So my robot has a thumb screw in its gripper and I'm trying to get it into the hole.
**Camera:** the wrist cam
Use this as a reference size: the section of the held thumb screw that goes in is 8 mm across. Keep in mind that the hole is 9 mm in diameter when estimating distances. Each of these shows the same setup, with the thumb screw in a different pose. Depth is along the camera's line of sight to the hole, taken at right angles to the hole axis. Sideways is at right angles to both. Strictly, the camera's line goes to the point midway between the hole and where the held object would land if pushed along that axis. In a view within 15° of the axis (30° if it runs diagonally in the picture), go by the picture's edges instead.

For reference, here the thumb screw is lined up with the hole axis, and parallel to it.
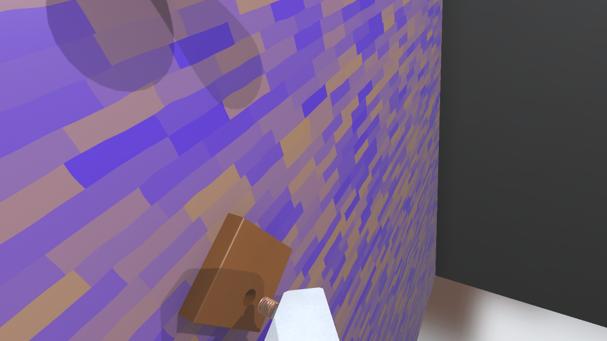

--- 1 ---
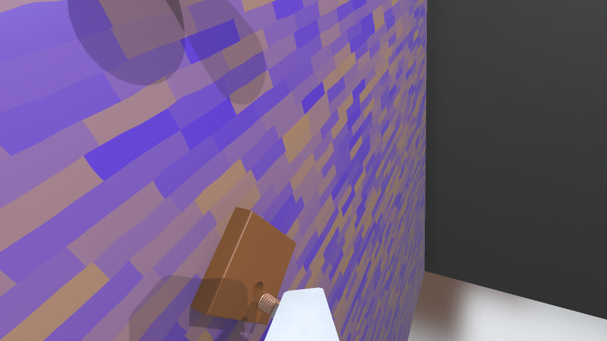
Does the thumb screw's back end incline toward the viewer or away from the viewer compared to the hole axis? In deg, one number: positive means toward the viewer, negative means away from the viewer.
1
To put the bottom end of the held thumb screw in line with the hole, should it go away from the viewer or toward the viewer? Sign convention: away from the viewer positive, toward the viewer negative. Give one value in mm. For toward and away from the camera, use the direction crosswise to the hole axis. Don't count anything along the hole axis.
2.2
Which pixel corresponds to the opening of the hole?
(257, 290)
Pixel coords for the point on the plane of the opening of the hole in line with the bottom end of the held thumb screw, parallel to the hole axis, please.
(252, 296)
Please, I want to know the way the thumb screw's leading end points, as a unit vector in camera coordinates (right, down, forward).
[-0.80, -0.21, 0.56]
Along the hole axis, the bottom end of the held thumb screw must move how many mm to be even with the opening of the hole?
6.7 mm

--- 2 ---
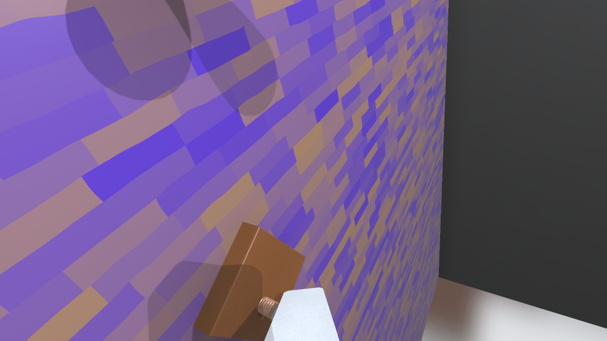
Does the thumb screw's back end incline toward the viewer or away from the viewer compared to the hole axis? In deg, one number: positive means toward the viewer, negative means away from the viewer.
0
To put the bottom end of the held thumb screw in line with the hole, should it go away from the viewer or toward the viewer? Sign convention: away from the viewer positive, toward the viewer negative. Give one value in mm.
2.7
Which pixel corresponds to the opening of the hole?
(264, 308)
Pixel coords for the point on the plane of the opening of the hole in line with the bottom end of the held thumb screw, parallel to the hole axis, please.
(262, 304)
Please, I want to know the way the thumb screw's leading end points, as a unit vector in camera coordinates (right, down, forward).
[-0.83, -0.14, 0.54]
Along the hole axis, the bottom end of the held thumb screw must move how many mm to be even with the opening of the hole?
0.1 mm

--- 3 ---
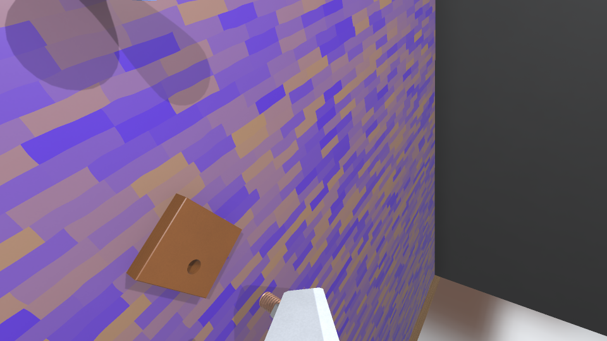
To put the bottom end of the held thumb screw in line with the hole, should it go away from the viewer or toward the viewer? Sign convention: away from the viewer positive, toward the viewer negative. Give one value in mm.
-1.2
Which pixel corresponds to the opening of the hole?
(194, 266)
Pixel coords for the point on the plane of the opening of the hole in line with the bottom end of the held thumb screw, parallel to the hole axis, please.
(200, 260)
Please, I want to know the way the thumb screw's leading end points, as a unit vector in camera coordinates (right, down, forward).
[-0.77, -0.22, 0.59]
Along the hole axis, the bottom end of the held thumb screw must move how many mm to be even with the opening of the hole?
53.7 mm

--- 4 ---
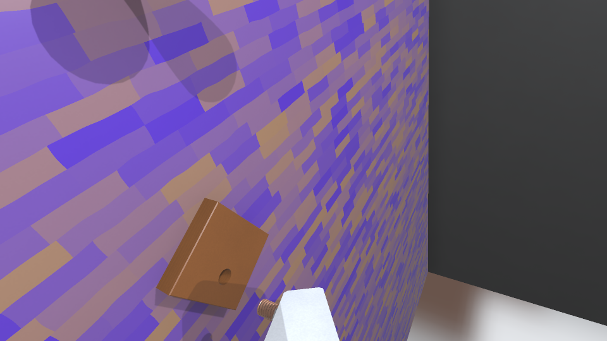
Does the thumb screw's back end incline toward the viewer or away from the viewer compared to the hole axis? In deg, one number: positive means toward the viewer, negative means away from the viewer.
-1
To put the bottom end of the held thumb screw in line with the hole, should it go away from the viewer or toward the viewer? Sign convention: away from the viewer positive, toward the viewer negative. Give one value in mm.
0.2
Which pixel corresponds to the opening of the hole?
(225, 276)
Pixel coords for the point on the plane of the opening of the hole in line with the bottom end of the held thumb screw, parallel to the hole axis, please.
(220, 285)
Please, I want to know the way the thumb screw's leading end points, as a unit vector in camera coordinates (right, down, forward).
[-0.86, -0.11, 0.50]
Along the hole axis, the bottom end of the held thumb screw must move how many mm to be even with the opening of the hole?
29.5 mm

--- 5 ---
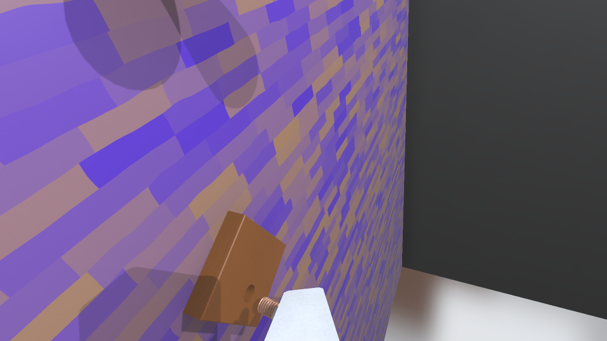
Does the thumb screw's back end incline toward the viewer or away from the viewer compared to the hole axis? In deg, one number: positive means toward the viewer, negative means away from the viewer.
5
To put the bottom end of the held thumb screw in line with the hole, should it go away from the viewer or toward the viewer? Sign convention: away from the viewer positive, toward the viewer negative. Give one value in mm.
2.5
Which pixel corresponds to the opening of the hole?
(249, 293)
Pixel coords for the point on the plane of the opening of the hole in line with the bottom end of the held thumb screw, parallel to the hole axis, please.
(245, 297)
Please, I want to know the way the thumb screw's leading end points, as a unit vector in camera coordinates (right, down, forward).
[-0.83, -0.14, 0.54]
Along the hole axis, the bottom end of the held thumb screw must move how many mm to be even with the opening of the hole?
10.6 mm

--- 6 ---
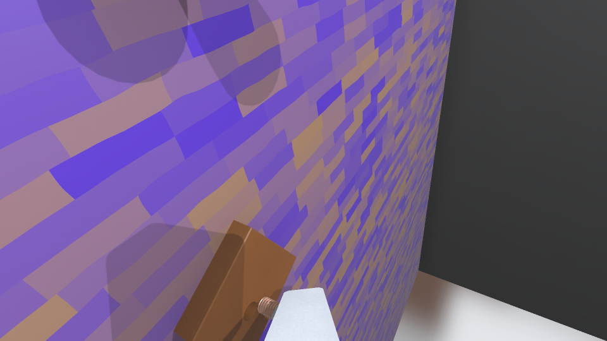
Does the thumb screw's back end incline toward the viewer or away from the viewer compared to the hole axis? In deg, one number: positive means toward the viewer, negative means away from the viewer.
5
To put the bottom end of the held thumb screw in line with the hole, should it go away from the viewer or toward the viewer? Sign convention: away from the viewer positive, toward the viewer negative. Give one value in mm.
-6.4
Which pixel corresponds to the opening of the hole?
(250, 311)
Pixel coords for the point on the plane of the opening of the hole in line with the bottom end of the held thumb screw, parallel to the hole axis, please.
(261, 303)
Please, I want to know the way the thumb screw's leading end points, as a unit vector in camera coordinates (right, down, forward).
[-0.83, -0.14, 0.54]
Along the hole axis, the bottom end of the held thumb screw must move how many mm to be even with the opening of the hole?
0.7 mm

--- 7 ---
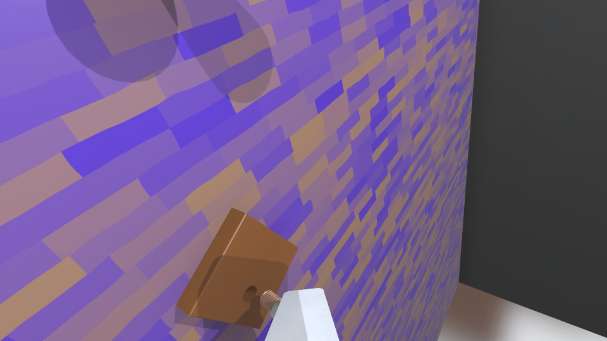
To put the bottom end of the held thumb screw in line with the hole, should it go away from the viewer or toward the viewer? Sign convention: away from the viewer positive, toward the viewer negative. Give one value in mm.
-3.2
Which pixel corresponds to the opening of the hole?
(249, 294)
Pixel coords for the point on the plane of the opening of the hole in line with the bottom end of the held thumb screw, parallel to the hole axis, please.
(256, 291)
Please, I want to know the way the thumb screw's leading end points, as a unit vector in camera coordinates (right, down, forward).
[-0.74, -0.24, 0.63]
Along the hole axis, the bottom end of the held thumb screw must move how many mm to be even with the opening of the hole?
6.9 mm
